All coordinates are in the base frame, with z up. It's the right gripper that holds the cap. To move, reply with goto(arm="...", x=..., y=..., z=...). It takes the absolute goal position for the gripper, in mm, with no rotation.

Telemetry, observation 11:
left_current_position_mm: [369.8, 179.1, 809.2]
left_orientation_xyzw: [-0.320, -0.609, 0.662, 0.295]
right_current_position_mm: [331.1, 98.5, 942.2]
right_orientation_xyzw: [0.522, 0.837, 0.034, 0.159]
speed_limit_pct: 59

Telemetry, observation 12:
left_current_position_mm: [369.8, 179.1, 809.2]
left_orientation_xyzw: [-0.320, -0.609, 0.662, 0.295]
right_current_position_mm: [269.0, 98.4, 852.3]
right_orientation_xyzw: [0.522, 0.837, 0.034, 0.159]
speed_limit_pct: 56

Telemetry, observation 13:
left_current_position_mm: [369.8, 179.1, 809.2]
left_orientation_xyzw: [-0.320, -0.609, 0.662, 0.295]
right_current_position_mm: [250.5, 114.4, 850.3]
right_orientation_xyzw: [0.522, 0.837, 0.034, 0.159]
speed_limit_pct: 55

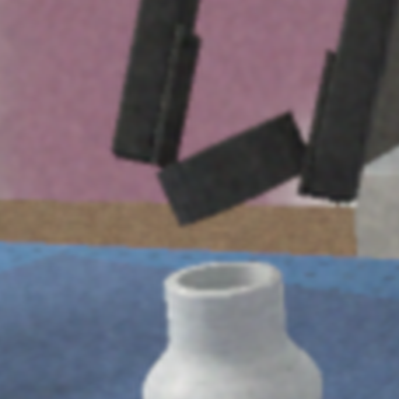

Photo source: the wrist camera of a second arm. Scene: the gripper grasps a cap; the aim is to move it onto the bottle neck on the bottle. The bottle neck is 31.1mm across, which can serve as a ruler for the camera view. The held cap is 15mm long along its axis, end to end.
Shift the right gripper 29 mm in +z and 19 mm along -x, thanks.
goto(arm="right", x=231.5, y=114.4, z=879.3)
